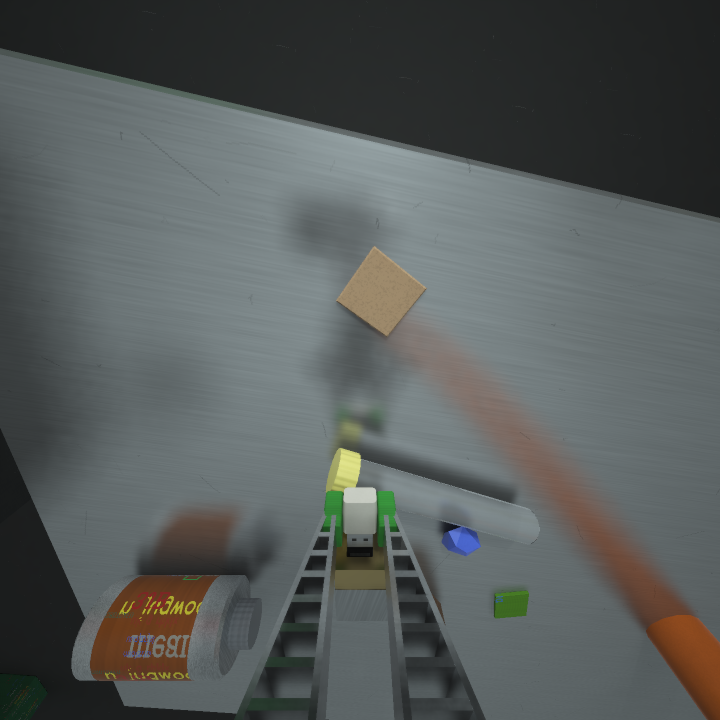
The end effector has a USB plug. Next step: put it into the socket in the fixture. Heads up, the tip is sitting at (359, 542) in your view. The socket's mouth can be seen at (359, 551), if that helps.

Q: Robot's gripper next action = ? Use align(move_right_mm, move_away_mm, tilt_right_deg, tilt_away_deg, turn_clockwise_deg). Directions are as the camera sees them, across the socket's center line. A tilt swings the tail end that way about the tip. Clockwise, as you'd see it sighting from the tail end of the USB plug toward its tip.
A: align(-0.1, 0.0, 0, 0, 0)
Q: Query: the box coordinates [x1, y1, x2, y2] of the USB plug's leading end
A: [347, 537, 372, 547]
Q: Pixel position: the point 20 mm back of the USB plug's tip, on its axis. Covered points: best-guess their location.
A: (359, 514)
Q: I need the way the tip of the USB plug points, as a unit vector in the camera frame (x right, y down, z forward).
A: [0.00, 0.91, 0.42]
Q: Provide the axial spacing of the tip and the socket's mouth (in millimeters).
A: 7
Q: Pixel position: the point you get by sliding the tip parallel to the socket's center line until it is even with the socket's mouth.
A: (359, 551)
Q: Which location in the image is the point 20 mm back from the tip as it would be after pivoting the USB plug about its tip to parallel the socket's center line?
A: (360, 514)
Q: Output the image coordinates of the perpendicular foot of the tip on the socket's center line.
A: (359, 542)
